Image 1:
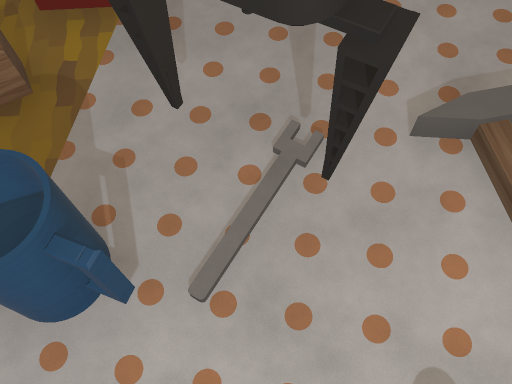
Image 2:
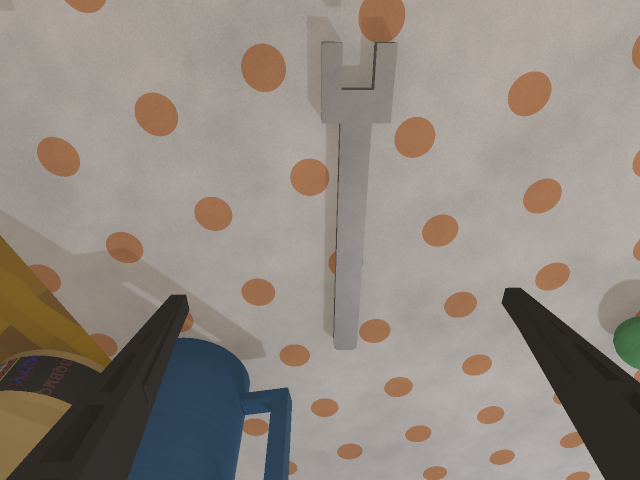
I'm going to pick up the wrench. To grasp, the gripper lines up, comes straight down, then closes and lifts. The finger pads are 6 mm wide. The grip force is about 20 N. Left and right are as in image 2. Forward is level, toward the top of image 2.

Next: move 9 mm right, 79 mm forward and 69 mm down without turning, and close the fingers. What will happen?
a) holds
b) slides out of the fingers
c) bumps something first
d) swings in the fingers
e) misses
e

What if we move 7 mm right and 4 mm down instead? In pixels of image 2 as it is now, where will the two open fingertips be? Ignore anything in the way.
(212, 294) and (519, 288)

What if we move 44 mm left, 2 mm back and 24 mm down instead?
(86, 268) and (358, 262)

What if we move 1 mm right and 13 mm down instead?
(202, 278) and (491, 272)
